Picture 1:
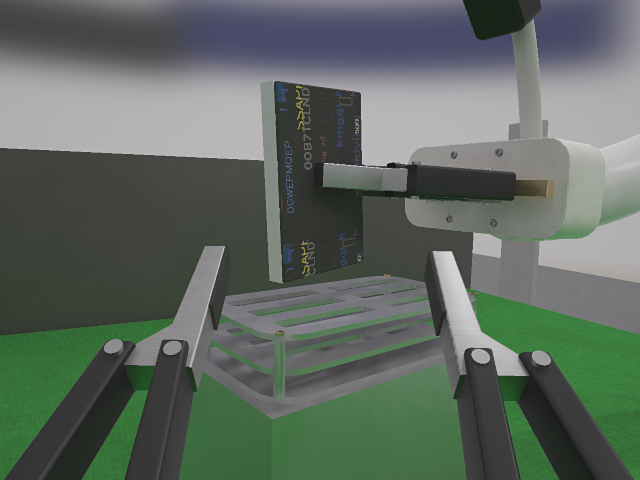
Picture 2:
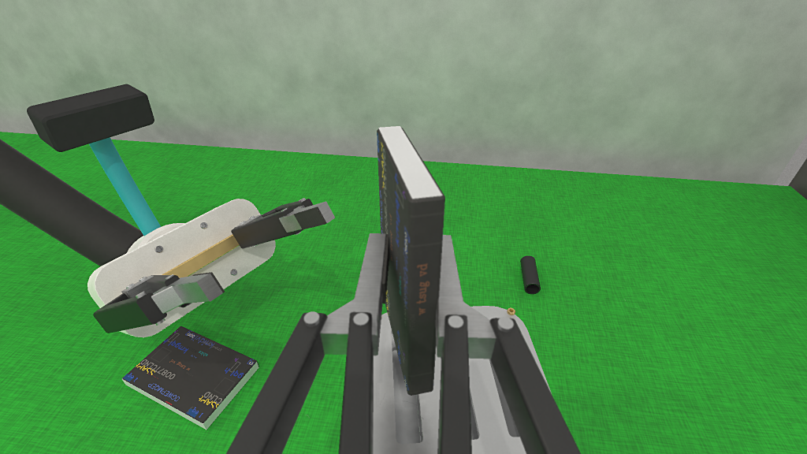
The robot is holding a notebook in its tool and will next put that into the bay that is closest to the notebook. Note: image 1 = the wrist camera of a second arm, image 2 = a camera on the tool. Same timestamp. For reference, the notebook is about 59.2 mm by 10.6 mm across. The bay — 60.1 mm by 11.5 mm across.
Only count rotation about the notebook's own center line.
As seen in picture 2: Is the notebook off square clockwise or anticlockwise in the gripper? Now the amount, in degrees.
anticlockwise, 14°

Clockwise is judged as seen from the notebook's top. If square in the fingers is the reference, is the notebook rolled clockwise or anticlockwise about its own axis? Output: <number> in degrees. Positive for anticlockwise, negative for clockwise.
14
